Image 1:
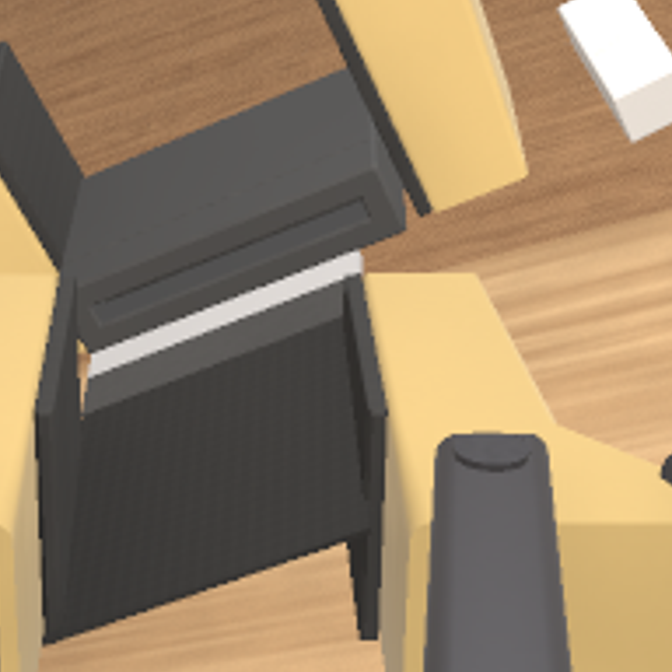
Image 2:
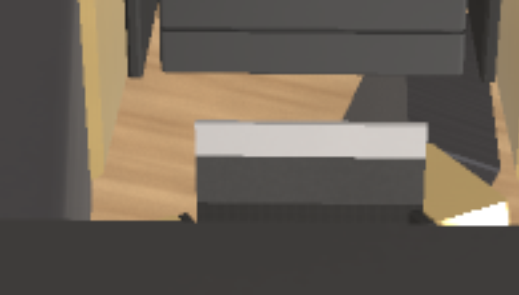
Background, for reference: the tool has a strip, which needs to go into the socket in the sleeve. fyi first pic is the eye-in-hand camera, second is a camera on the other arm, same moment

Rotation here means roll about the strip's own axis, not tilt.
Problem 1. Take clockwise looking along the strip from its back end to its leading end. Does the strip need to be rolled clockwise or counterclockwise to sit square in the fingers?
clockwise
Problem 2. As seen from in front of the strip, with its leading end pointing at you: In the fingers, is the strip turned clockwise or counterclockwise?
clockwise
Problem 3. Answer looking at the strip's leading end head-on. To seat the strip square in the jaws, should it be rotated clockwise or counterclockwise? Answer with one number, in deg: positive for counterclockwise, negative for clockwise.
25
